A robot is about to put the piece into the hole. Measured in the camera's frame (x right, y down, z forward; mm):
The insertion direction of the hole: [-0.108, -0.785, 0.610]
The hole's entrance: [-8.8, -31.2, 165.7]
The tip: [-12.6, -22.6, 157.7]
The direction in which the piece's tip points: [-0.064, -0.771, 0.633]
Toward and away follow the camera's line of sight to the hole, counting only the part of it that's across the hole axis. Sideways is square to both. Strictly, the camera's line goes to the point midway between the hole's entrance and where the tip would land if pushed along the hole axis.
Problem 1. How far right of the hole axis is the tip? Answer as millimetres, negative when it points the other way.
-5.0
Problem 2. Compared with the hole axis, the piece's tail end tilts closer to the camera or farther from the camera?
closer
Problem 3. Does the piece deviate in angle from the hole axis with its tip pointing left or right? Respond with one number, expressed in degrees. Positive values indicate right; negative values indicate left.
+2.5
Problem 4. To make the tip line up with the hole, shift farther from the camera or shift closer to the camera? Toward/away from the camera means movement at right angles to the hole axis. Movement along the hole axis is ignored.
farther
